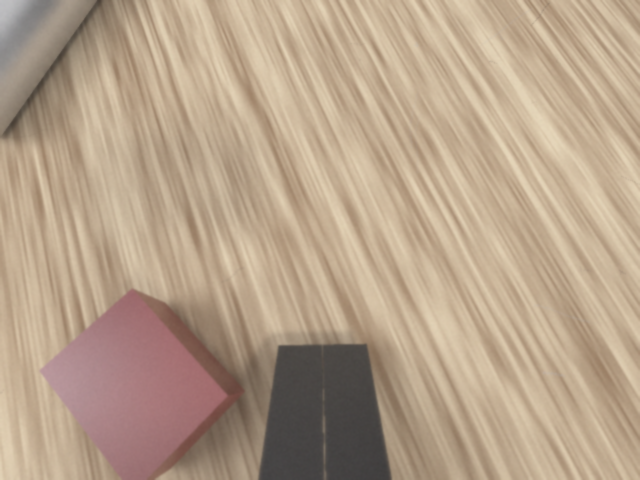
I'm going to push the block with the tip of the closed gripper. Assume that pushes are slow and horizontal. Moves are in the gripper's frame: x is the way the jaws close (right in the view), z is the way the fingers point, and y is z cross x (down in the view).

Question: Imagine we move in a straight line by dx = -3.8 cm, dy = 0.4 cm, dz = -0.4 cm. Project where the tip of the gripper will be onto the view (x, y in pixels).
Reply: (194, 379)

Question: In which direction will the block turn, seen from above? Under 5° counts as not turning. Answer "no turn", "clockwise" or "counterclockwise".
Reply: clockwise
